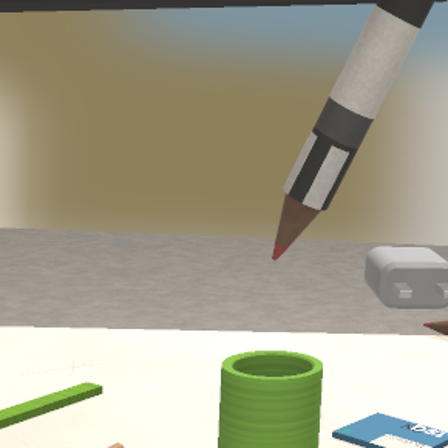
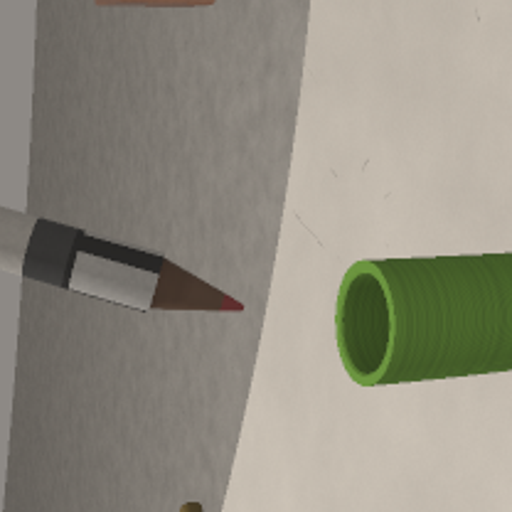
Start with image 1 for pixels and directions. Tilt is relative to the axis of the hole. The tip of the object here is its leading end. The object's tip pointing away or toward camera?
away

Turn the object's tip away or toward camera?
toward

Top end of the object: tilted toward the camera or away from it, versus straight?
Toward

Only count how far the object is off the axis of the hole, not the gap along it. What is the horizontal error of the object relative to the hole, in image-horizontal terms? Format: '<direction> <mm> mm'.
left 1 mm

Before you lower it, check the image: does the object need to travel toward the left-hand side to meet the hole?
No

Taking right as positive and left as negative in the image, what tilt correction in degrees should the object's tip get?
23°

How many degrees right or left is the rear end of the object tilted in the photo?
23° right.

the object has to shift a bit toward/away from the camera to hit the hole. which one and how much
away, 4 mm
